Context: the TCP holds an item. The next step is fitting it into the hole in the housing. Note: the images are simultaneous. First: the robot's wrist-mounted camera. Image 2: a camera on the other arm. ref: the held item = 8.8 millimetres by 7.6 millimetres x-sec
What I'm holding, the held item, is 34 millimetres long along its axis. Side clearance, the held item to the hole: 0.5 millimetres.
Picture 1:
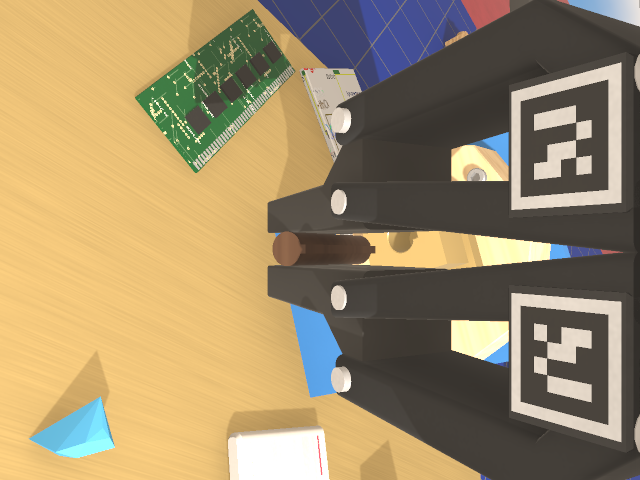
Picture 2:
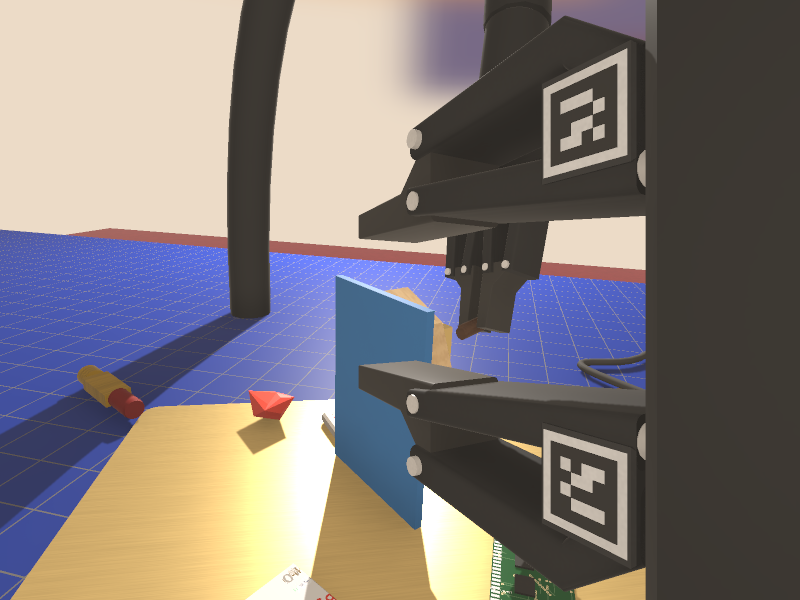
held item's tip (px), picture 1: [358, 249]
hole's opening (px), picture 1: [400, 237]
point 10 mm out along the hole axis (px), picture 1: [381, 237]
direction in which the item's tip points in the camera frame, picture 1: [0.52, 0.01, 0.86]
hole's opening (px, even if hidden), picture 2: [436, 342]
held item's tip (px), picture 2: [460, 333]
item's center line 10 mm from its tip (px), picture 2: [472, 328]
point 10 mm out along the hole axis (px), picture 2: [449, 339]
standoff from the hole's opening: 22 mm
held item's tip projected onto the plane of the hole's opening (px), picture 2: [432, 341]
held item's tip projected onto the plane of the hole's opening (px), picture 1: [402, 249]

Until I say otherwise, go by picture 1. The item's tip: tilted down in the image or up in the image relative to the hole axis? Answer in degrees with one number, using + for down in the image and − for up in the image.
+0.7

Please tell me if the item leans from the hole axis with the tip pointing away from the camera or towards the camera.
away

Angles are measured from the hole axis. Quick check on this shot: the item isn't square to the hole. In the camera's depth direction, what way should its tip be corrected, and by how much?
Toward the camera, 8.1°

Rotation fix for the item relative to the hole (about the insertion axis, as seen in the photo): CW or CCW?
CCW

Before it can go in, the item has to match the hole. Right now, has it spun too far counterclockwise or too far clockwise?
clockwise

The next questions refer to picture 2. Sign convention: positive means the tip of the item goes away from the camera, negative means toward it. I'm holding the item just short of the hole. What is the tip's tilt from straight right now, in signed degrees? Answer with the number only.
2.2

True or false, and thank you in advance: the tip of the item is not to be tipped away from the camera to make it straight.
True

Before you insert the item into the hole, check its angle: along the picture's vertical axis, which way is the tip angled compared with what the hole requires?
Down

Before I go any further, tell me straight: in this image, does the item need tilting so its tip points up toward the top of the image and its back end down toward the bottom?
Yes
